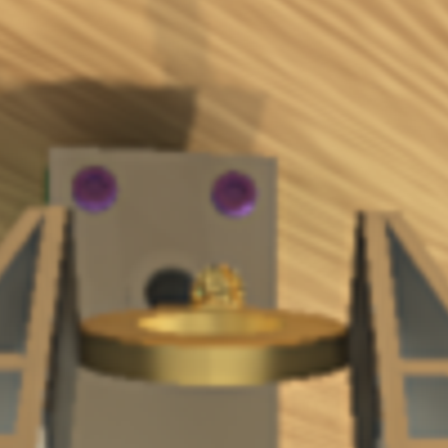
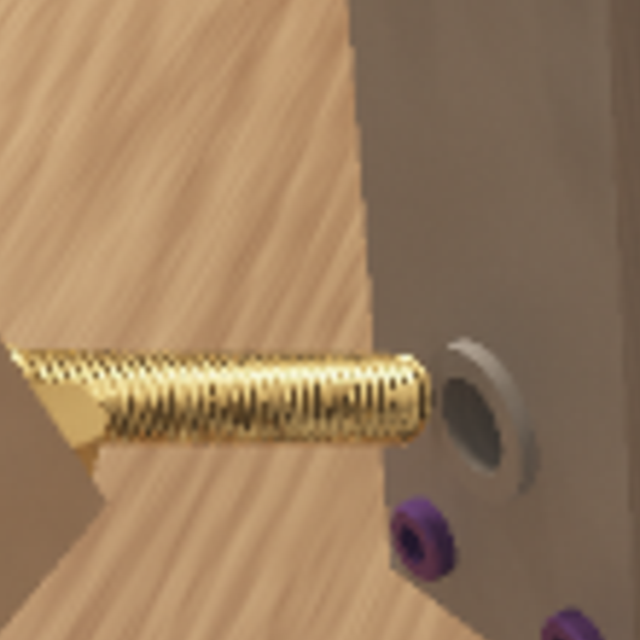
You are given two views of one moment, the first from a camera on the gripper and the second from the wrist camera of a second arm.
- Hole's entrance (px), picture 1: x=171, y=292
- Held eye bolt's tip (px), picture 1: x=218, y=289
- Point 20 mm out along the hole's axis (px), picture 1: x=183, y=234
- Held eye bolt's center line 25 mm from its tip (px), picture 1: x=215, y=318
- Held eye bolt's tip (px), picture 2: x=403, y=399
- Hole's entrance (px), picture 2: x=471, y=425
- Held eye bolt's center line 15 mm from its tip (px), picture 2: x=232, y=398
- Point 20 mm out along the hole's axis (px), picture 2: x=210, y=539
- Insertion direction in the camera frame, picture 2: [0.82, -0.33, 0.46]
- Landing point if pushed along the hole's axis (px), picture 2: x=422, y=391
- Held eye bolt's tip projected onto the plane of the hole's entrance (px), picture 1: x=217, y=293
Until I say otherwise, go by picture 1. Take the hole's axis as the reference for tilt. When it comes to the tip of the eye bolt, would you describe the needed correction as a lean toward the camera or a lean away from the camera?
Toward
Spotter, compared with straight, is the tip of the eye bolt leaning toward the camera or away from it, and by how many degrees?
Away from the camera, 25°
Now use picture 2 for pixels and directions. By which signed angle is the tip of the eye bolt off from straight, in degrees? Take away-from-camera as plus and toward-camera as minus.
+20°
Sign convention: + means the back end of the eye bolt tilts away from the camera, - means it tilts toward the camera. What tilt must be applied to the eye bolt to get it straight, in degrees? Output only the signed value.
+20
